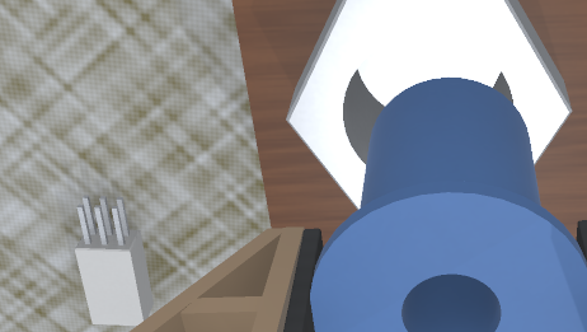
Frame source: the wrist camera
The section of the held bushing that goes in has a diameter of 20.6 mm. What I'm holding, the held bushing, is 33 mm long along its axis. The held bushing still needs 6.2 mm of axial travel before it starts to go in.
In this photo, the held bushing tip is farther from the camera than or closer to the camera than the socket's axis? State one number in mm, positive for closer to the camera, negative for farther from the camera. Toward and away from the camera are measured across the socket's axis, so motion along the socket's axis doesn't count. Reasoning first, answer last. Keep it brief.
Tip at (449, 152), socket at (428, 116)
Gap along the axis ≈ 6.2 mm
Pushed straight in, it lands at (449, 130)
Its miss has a component of 13.5 px farther from the camera
Scale that way ≈ 6.8 px/mm
Offset = 13.5 / 6.8 = 2.0 mm
=> -2.0
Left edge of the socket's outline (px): (343, 117)
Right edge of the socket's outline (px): (514, 115)
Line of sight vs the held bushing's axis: 29 degrees
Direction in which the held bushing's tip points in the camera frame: [0.01, -0.60, 0.80]
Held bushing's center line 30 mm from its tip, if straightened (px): (453, 298)
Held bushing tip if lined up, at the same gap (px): (428, 139)
